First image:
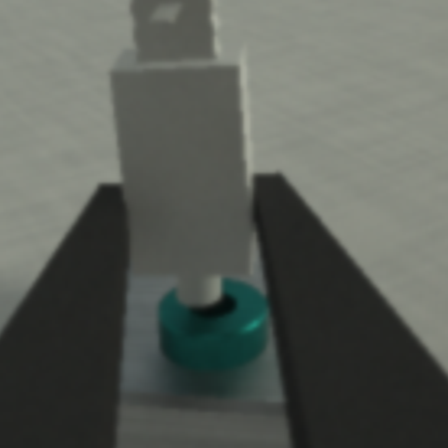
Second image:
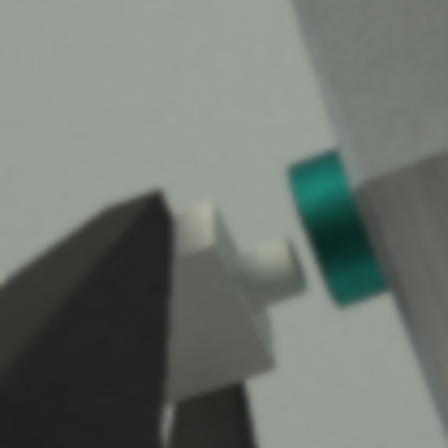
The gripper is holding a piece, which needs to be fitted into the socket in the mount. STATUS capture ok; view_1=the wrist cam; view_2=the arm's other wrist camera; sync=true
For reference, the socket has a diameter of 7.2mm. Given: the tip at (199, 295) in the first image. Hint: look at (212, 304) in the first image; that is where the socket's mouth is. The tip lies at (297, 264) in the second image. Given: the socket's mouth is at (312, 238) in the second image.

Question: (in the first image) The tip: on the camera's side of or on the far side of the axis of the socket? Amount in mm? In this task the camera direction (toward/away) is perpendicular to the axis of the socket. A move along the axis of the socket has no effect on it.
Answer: 1 mm to the camera's side
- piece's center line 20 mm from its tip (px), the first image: (188, 165)
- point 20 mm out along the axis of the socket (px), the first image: (206, 179)
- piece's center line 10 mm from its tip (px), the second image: (209, 297)
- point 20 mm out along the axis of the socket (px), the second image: (135, 300)
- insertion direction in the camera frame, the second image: [0.94, -0.35, -0.04]
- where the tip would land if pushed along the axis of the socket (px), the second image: (318, 256)
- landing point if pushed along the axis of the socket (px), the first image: (199, 308)
